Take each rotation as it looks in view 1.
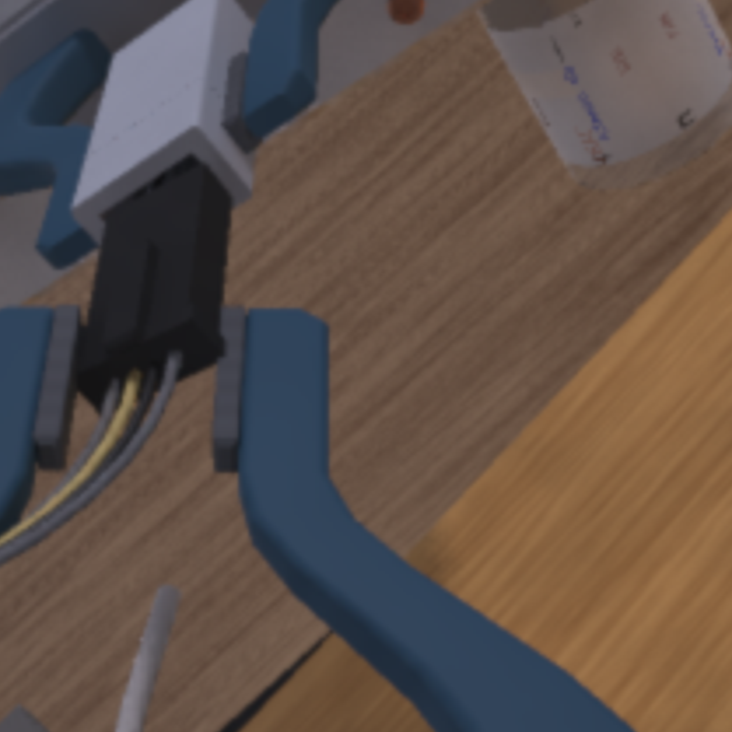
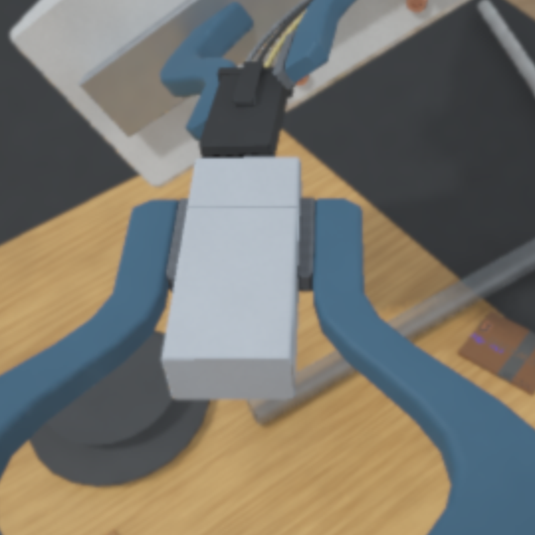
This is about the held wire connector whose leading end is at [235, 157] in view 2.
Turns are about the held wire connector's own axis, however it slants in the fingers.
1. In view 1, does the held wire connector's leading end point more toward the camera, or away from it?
away
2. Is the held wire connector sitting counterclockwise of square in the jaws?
yes
